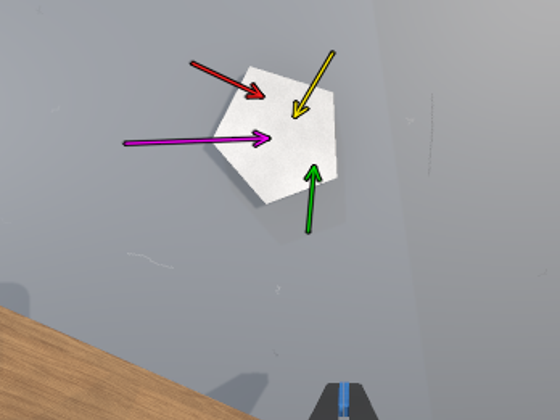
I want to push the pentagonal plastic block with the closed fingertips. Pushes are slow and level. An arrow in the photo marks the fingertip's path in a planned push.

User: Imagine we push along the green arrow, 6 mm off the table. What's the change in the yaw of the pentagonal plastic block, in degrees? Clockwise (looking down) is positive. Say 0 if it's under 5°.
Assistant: -11

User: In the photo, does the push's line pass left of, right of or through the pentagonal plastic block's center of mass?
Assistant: Right of it

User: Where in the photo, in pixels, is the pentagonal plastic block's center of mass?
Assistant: (281, 137)

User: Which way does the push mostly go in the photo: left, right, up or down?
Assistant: up
